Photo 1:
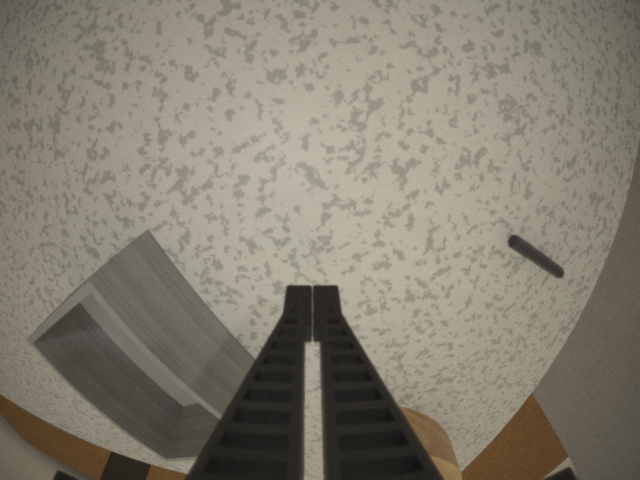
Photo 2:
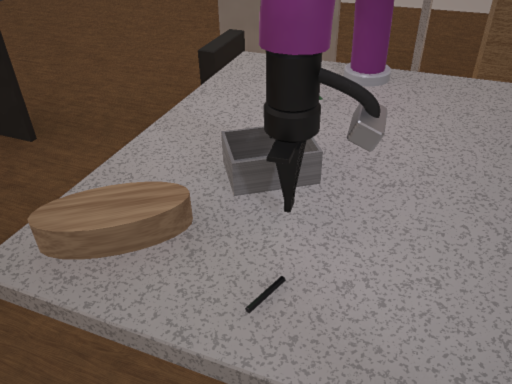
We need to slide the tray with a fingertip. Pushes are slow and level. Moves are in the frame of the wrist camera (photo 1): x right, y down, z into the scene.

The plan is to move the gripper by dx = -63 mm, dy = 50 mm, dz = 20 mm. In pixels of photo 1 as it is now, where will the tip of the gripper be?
[200, 369]

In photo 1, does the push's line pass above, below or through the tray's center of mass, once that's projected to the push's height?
Below it

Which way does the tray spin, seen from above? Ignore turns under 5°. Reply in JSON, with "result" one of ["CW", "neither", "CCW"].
{"result": "CW"}
